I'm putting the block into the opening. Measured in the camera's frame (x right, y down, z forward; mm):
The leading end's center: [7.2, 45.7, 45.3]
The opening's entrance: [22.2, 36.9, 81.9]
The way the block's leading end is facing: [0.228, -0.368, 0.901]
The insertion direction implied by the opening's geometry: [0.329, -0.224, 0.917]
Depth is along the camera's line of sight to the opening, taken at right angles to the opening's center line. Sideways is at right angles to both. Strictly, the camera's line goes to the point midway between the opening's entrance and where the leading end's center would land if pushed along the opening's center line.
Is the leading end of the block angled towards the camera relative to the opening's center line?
yes

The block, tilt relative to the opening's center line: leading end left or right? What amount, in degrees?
left, 6°

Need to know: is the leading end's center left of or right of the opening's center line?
left
